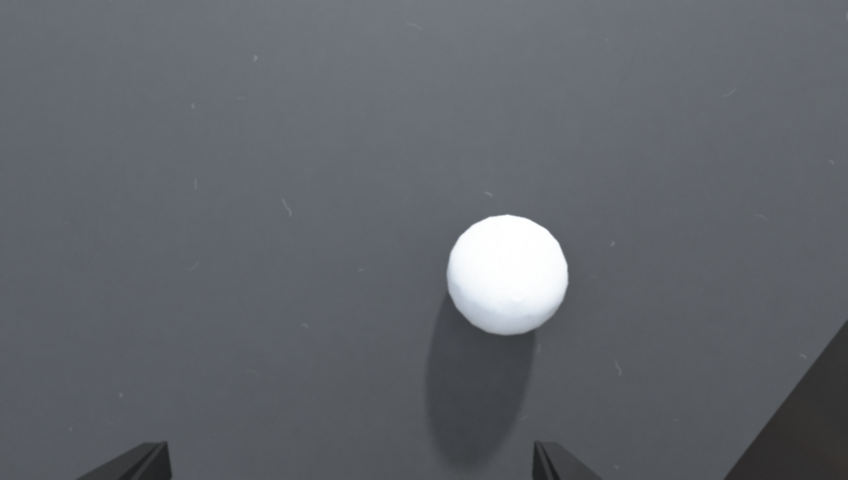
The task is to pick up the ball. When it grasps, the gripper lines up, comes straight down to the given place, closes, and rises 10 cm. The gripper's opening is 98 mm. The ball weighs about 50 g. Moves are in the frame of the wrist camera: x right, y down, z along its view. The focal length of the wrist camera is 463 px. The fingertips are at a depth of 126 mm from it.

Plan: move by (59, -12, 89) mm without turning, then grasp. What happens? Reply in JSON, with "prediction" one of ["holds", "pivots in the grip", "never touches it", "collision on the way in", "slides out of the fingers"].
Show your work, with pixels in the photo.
Open fingertips: (402, 341) and (613, 341)
Their height above the table: 34 mm
Way in: clear.
The fingers overlap it by 5 mm from their tips.
They meet a corner or a slope.
That's too steep for friction to hold.
Answer: {"prediction": "slides out of the fingers"}
